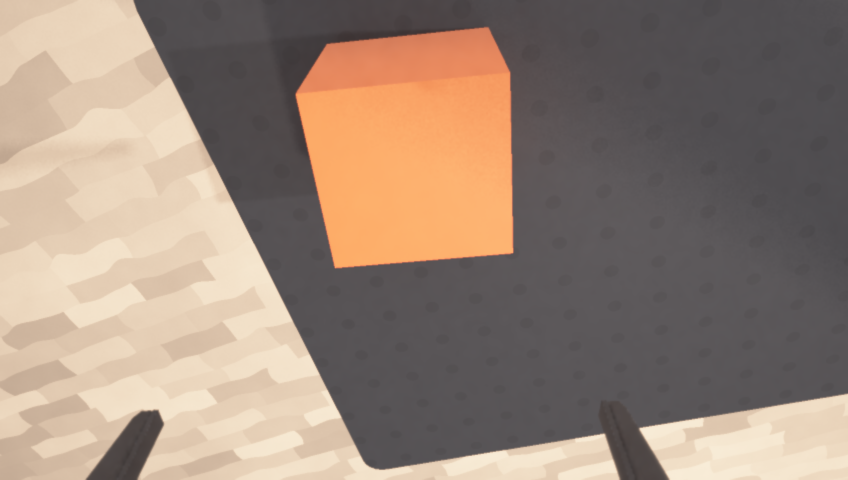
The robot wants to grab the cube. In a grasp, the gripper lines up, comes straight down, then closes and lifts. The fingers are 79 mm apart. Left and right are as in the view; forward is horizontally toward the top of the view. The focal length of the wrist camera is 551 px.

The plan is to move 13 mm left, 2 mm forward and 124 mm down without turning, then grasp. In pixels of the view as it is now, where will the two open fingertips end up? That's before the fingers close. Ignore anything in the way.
[260, 143] and [474, 138]

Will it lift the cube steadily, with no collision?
No

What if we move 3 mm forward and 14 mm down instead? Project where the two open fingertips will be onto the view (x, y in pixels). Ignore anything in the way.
[186, 348] and [582, 340]

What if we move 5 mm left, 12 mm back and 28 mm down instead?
[202, 356] and [537, 349]

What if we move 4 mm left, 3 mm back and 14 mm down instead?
[175, 370] and [559, 363]

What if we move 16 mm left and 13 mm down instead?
[108, 365] and [503, 357]
